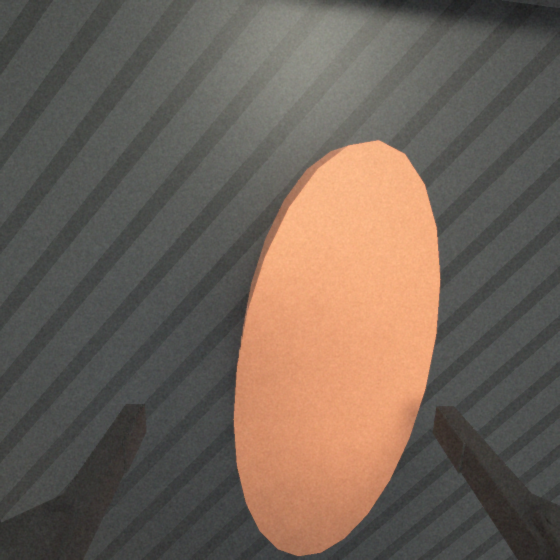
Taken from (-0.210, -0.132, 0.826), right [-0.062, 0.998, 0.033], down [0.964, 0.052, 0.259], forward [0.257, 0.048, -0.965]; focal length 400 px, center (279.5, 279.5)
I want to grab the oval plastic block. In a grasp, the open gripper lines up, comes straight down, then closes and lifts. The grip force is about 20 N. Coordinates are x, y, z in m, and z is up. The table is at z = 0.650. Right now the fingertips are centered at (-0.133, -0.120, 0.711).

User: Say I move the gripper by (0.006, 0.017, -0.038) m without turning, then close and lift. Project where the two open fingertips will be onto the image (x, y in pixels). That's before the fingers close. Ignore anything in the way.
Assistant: (213, 378) and (434, 380)

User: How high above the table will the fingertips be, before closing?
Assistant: 0.023 m

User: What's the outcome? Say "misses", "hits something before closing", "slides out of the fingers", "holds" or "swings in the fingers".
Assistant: holds

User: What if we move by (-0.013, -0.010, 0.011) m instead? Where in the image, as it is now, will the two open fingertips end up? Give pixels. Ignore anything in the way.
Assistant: (100, 399) and (423, 401)

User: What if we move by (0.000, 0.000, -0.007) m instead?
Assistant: (151, 406) and (426, 408)
